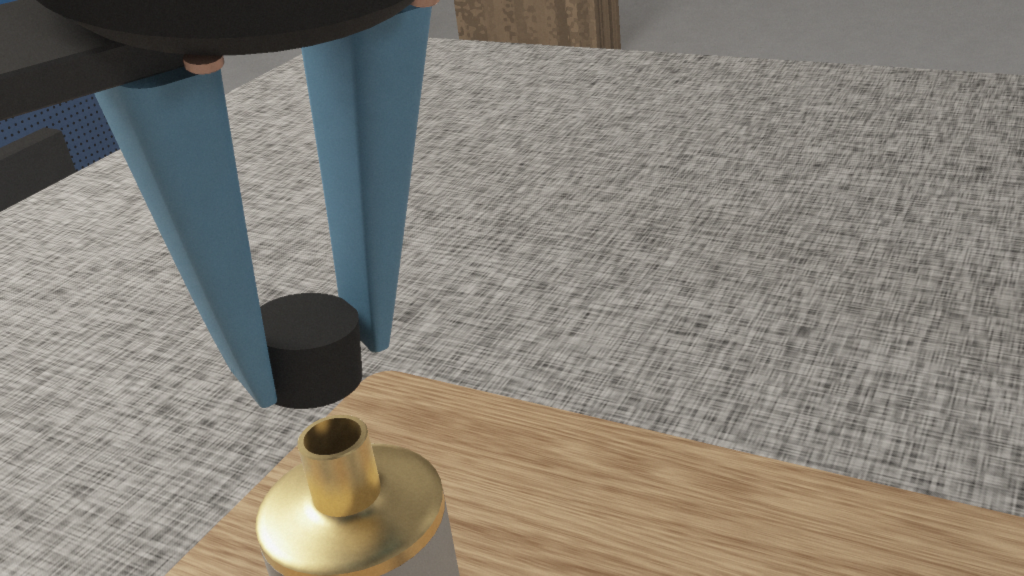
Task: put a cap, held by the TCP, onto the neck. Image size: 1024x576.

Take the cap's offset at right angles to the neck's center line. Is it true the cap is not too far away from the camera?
No
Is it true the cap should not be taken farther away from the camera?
Yes
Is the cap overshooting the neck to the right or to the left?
left
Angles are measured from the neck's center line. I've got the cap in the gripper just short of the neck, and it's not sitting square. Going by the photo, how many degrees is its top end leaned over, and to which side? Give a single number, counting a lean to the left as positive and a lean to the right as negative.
-7°
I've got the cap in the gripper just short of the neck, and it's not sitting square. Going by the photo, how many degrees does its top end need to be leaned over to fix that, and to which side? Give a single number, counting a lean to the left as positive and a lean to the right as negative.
7°
